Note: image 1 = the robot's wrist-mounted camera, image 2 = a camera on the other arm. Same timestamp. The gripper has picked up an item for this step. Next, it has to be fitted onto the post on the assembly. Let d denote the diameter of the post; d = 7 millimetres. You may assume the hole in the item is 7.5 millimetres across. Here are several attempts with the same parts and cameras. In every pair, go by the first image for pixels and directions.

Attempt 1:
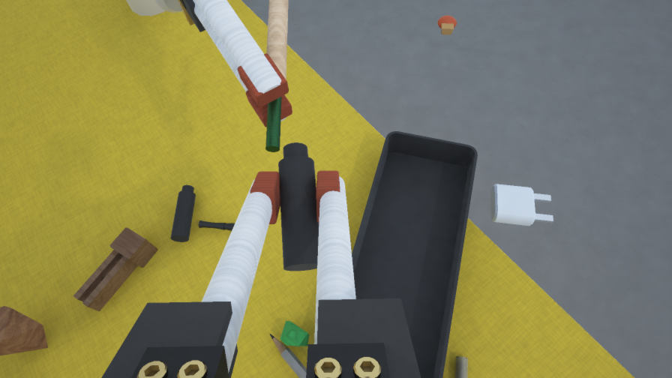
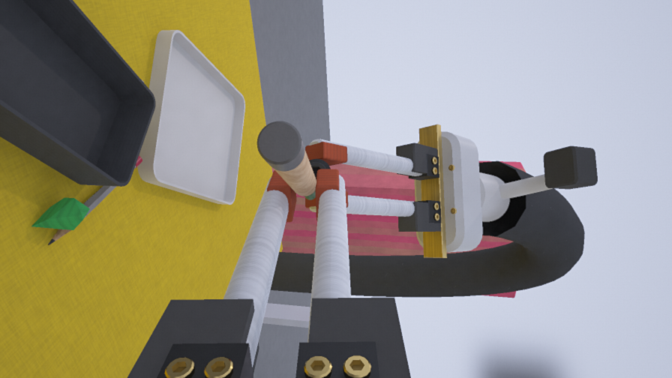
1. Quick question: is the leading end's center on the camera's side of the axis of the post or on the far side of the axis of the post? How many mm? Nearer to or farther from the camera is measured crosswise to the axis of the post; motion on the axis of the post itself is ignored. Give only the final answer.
4.2 mm to the camera's side

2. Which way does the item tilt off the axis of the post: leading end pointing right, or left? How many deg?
4° left

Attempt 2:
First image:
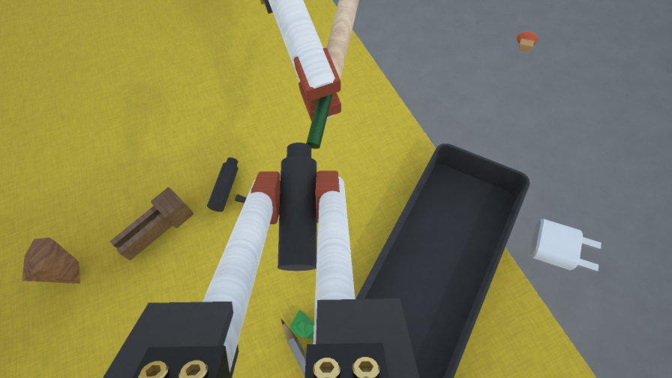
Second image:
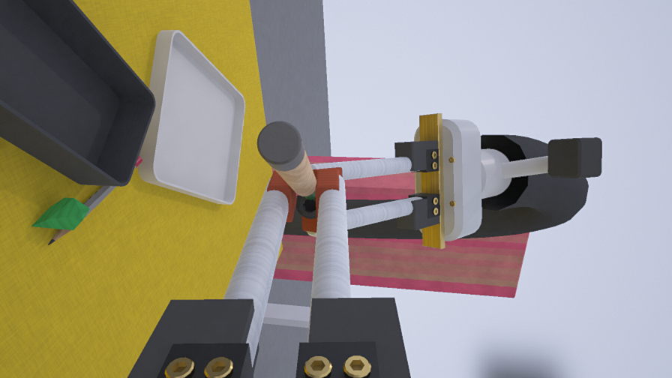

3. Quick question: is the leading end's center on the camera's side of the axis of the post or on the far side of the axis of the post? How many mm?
1.7 mm to the far side

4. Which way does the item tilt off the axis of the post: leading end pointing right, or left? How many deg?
12° left
